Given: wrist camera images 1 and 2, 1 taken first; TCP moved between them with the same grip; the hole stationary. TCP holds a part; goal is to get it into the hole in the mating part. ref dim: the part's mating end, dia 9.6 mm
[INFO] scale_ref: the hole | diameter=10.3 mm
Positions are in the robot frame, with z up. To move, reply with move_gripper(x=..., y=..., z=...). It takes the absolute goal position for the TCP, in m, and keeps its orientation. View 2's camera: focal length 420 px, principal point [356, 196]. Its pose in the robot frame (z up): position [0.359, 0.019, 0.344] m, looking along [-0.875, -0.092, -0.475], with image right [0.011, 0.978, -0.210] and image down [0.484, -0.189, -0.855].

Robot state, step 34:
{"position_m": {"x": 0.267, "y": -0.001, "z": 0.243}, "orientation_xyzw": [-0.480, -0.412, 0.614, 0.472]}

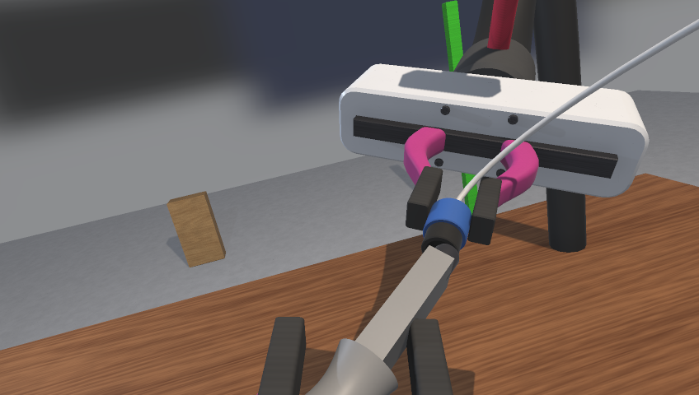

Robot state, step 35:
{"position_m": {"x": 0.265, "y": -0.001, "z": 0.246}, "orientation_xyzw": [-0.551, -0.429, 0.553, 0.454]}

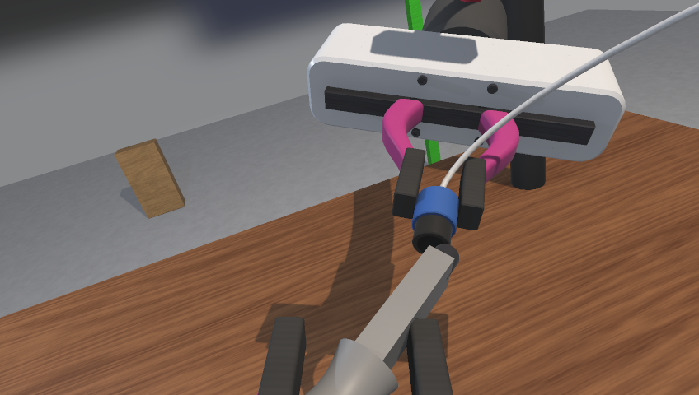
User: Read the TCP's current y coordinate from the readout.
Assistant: -0.001 m
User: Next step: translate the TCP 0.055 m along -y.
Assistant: move_gripper(x=0.265, y=-0.056, z=0.246)
